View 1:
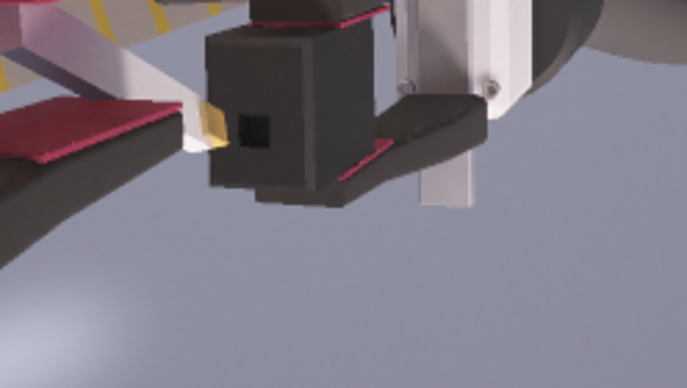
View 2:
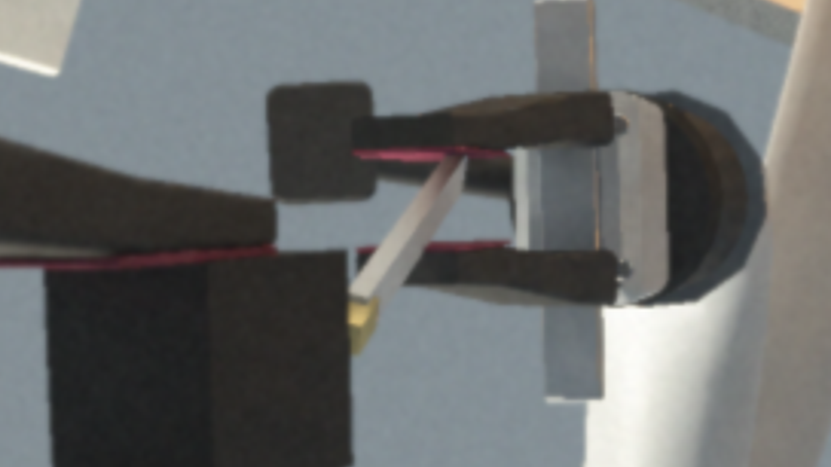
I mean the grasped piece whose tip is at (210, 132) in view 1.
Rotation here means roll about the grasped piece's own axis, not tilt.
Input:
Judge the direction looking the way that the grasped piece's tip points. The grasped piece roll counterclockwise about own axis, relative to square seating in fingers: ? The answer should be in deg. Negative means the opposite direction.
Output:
16
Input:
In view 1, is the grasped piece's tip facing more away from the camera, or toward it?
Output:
away
